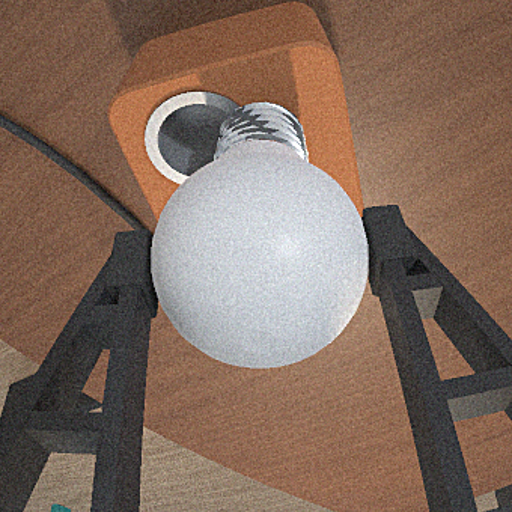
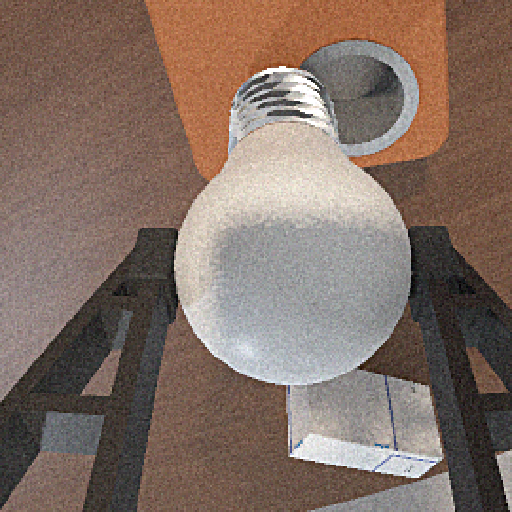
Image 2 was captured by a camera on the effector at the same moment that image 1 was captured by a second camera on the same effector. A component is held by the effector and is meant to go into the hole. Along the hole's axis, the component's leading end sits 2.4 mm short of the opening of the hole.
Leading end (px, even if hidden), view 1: (261, 139)
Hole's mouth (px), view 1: (200, 142)
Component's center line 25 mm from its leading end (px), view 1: (260, 184)
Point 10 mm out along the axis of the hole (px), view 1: (197, 160)
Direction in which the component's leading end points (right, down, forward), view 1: [-0.01, -0.57, 0.82]
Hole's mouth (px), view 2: (353, 101)
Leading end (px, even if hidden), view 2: (281, 108)
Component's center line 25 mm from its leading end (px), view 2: (285, 169)
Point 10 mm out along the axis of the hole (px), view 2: (358, 120)
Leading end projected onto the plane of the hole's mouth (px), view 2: (281, 103)
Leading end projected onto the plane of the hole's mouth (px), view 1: (261, 135)
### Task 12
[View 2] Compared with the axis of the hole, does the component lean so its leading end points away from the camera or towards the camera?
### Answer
Towards
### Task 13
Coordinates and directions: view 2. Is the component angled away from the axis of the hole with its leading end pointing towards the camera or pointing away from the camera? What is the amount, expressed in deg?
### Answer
4° towards
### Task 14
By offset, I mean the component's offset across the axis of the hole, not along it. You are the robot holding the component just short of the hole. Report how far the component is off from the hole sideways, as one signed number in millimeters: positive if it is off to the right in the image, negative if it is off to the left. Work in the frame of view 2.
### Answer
-18.5 mm
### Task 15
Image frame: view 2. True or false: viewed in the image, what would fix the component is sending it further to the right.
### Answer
True
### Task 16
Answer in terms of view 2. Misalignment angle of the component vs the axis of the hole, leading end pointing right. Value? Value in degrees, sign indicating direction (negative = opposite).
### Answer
-1
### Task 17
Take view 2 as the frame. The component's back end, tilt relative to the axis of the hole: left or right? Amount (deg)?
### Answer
1° right
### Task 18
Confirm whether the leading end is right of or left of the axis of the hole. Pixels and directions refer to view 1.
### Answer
Right
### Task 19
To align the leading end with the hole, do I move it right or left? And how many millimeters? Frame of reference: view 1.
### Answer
18.3 mm left
